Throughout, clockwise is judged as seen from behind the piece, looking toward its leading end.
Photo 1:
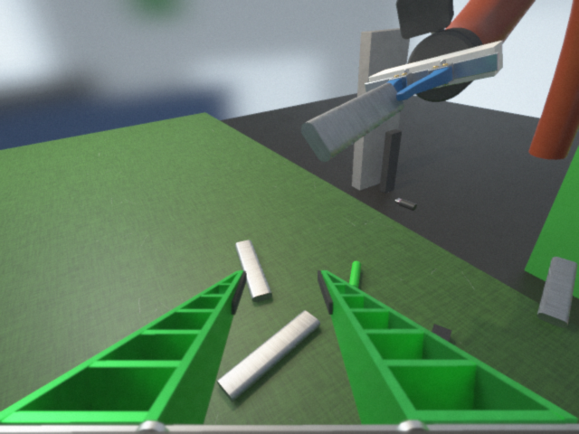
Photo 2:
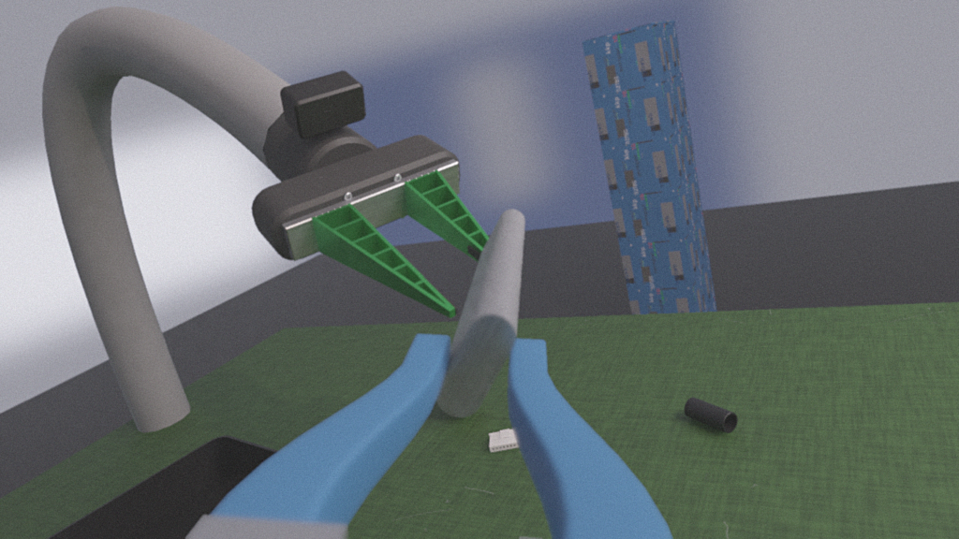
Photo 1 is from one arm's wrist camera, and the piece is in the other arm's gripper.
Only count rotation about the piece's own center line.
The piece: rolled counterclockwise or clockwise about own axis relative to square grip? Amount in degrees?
25.5° clockwise
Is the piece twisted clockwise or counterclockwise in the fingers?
clockwise
